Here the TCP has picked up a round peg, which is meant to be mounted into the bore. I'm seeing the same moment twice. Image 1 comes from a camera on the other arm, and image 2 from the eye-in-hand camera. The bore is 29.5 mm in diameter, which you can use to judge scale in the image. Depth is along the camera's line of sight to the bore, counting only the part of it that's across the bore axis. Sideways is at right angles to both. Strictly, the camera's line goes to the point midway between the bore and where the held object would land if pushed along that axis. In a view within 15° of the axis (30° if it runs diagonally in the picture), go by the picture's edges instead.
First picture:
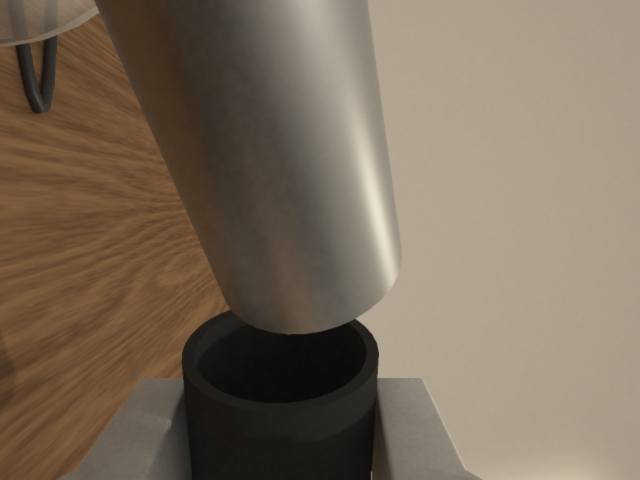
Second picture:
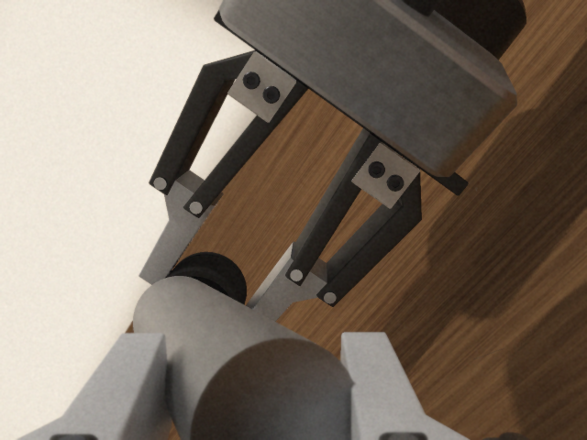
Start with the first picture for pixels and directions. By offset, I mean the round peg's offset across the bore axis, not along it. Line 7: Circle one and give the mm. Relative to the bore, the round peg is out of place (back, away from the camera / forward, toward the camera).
Forward, toward the camera, 2.6 mm

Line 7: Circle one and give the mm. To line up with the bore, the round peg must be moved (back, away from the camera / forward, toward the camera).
Back, away from the camera, 2.6 mm

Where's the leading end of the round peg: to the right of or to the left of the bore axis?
right

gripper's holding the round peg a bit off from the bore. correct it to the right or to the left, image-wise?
to the left

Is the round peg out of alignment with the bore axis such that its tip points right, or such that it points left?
right

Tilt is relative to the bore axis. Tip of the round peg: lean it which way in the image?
Left

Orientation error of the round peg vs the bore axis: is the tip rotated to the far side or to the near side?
far side

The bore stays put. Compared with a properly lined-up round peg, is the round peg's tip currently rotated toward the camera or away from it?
The tip is rotated 18° away from the camera.
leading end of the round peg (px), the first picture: (309, 261)
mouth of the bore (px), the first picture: (281, 348)
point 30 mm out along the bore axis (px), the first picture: (278, 181)
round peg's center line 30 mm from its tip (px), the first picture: (262, 91)
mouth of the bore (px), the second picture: (194, 315)
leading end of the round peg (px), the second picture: (177, 319)
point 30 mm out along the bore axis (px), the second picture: (178, 346)
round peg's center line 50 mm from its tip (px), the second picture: (209, 353)
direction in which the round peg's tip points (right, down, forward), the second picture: [-0.35, 0.00, 0.94]
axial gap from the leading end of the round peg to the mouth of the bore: 17.8 mm
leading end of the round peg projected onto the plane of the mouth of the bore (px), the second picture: (187, 302)
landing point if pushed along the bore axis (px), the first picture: (309, 356)

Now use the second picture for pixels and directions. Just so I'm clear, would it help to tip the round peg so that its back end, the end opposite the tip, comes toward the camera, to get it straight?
No

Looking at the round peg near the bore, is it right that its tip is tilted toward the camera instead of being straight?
No
